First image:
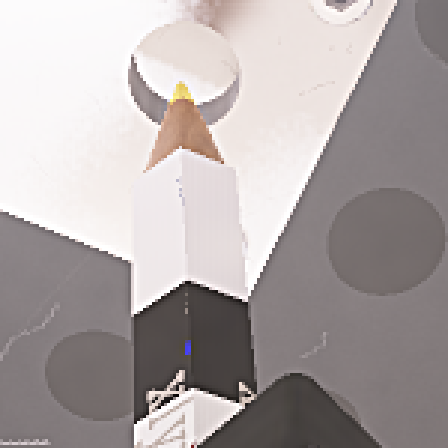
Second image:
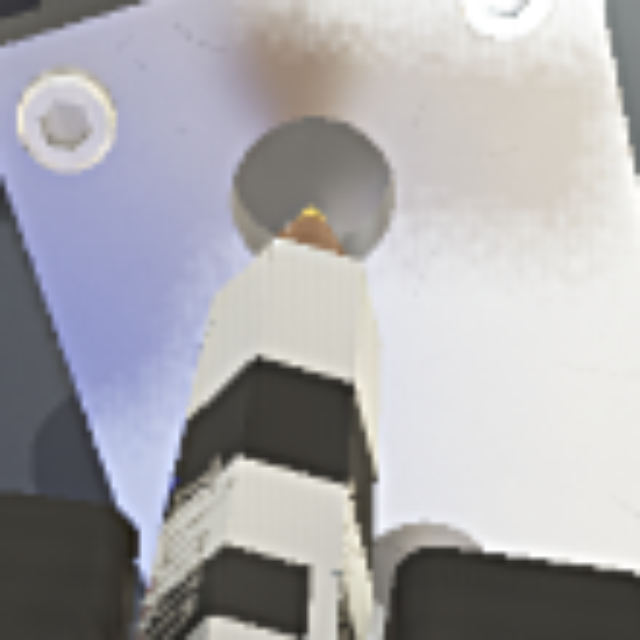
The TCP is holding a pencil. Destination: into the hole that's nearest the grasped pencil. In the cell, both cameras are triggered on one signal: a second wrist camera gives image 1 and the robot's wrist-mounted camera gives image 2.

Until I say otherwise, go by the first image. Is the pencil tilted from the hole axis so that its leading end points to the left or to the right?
Left
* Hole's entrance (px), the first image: (184, 78)
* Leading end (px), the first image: (181, 86)
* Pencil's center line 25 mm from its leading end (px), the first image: (188, 222)
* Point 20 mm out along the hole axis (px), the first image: (167, 178)
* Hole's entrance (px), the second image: (312, 198)
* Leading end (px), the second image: (312, 215)
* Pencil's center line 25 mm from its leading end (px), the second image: (295, 339)
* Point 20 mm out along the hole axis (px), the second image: (316, 320)
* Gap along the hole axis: 2.3 mm
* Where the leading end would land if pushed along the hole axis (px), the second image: (311, 202)
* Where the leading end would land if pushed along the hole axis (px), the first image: (182, 75)

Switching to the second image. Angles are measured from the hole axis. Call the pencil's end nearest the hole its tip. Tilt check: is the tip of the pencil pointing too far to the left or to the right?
right
